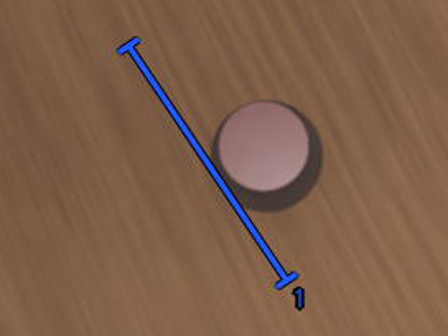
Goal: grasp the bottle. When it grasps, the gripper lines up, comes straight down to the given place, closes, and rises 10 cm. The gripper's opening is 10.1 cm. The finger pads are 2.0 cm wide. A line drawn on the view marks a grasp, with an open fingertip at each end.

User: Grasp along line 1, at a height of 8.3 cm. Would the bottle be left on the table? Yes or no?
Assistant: Yes
